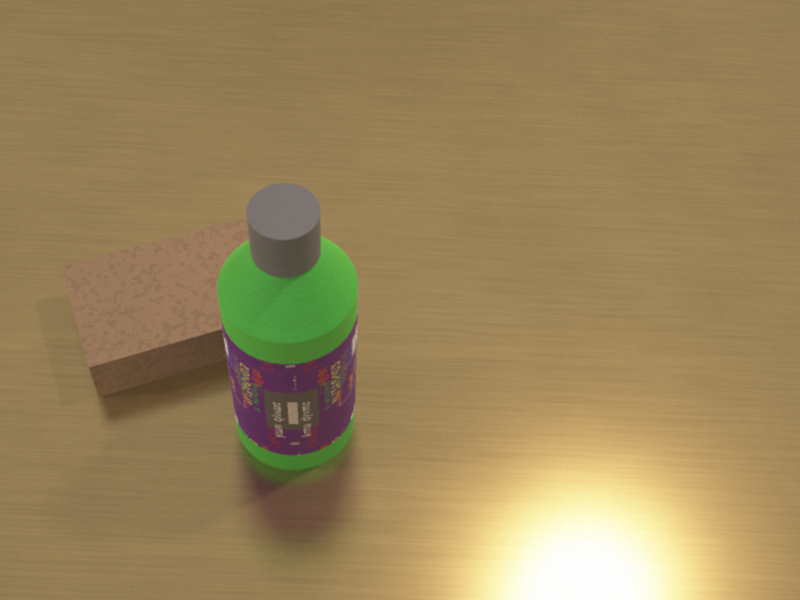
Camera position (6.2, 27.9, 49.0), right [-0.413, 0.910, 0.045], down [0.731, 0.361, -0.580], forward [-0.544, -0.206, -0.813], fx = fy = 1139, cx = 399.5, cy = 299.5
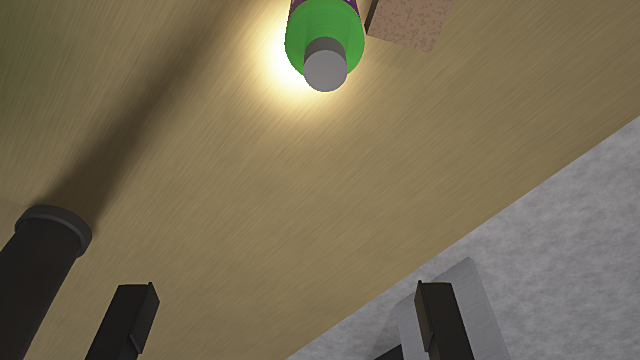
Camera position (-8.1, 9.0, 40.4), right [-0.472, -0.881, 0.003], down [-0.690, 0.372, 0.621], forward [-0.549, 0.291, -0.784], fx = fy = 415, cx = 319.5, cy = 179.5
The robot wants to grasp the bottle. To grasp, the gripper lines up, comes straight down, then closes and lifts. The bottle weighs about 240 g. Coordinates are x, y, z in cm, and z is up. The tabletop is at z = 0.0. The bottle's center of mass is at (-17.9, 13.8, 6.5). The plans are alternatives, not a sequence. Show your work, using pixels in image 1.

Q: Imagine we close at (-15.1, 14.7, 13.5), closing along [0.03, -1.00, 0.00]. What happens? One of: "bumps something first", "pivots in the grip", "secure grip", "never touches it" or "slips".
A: Open fingertips: (185, 274) and (360, 341)
Their height above the table: 13.5 cm
Way in: clear.
Between the pads: nothing. They close 0.9 cm to the side of it.
Answer: never touches it

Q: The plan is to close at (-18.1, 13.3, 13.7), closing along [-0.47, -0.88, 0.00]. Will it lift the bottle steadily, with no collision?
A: Open fingertips: (225, 176) and (331, 295)
Their height above the table: 13.7 cm
Way in: clear.
The fingers overlap it by 2.0 cm from their tips.
Width at the pads: 2.8 cm
Once gripped, the pads press on it head-on.
Weight: about 240 g
Center of mass: (291, 343), 0.1 cm horizontally from the middle of where it's gripped
The pads can hold that.
Answer: Yes.

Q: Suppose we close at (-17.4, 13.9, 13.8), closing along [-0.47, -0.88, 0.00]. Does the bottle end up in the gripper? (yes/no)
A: Open fingertips: (230, 193) and (337, 315)
Their height above the table: 13.8 cm
Way in: clear.
The fingers overlap it by 1.9 cm from their tips.
Width at the pads: 2.8 cm
Once gripped, the pads press on it head-on.
Weight: about 240 g
Center of mass: (291, 343), 0.4 cm horizontally from the middle of where it's gripped
The pads can hold that.
Answer: yes

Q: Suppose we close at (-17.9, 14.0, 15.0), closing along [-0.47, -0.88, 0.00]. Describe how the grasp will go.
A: Open fingertips: (236, 164) and (346, 286)
Their height above the table: 15.0 cm
Way in: clear.
The fingers overlap it by 0.7 cm from their tips.
Width at the pads: 2.7 cm
Once gripped, the pads press on it head-on.
Weight: about 240 g
Center of mass: (291, 343), 0.2 cm horizontally from the middle of where it's gripped
The pads can hold that.
Answer: It's held firmly, and lifts cleanly.
